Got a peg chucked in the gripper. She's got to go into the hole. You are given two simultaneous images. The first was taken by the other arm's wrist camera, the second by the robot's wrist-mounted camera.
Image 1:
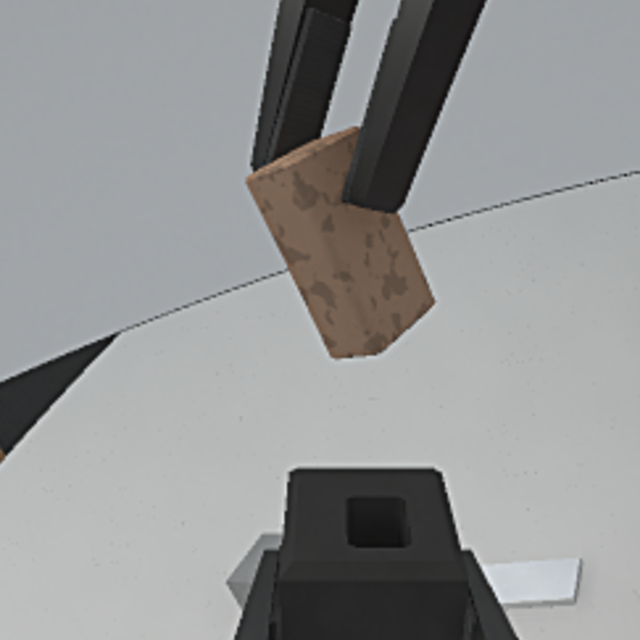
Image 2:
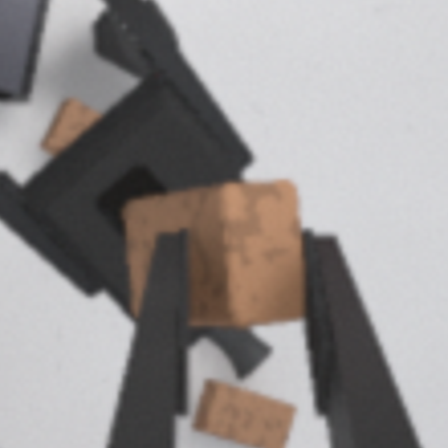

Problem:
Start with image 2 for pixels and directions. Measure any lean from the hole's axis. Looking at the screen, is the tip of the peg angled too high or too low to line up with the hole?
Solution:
Too low
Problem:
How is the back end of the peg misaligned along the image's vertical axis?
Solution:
Tilted up
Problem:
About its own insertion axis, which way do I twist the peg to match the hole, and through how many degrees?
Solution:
Counterclockwise, through 39 degrees.
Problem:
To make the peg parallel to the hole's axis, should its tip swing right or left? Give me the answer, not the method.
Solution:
Right
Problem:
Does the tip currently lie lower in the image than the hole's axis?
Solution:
No
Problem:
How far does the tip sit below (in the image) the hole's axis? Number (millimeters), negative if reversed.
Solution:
-3.3
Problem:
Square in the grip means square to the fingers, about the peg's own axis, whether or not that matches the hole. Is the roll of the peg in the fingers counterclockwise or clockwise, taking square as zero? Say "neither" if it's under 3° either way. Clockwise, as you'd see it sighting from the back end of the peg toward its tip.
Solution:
Counterclockwise
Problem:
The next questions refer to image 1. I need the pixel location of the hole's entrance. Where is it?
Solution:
(377, 520)
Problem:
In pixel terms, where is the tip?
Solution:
(385, 331)
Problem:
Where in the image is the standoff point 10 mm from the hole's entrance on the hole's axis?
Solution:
(379, 473)
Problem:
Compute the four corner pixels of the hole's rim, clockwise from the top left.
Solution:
(345, 496), (405, 496), (413, 547), (347, 547)
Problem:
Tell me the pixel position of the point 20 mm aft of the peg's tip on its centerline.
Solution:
(335, 221)
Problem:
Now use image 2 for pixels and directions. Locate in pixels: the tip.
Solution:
(162, 259)
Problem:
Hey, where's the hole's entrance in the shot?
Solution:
(149, 219)
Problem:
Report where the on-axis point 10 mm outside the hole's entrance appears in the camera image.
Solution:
(156, 233)
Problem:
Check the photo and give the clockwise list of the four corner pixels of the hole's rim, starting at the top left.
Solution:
(90, 202), (140, 159), (207, 236), (158, 278)
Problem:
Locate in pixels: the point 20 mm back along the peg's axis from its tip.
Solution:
(222, 255)
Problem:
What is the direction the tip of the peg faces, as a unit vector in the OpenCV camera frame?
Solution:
[-0.43, -0.01, 0.90]
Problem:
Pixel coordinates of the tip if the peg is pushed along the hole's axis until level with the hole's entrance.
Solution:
(134, 202)
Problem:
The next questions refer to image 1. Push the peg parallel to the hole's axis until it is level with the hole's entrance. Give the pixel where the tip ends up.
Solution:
(378, 532)
